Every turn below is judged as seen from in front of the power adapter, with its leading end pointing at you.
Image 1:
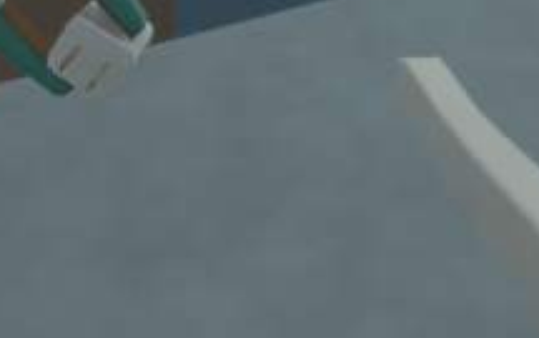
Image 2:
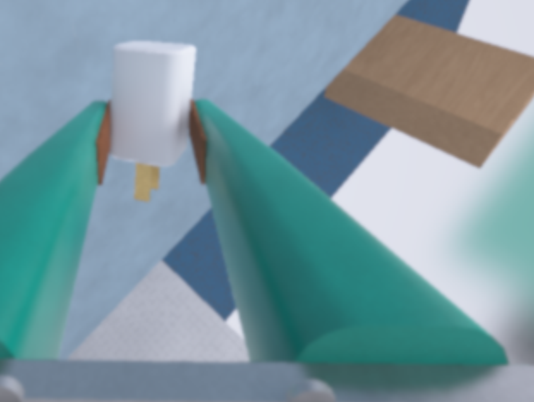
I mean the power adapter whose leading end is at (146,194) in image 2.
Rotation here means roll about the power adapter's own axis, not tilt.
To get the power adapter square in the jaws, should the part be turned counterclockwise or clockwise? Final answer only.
Clockwise
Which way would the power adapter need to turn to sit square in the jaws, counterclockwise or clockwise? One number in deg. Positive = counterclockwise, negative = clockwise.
-17
